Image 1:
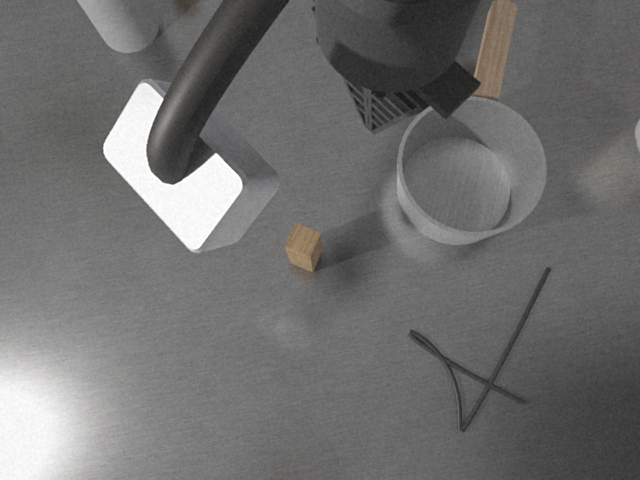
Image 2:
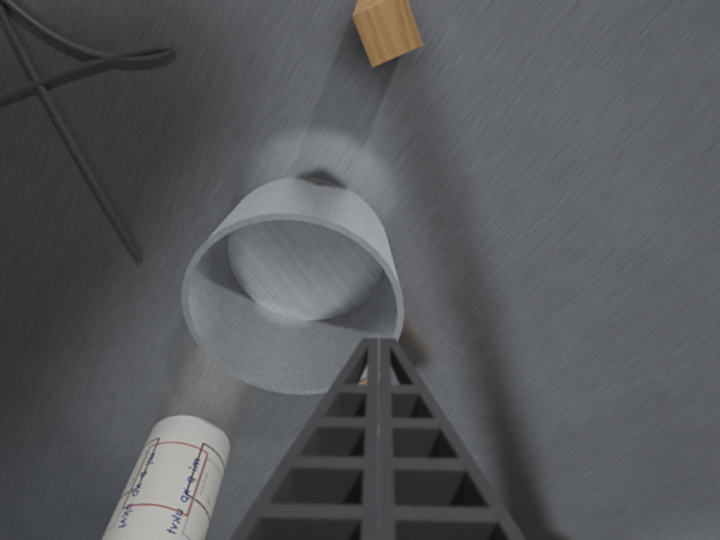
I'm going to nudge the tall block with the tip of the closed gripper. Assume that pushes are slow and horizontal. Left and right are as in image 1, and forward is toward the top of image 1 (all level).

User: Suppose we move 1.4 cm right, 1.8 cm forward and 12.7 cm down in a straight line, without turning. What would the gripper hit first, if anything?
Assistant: Nothing
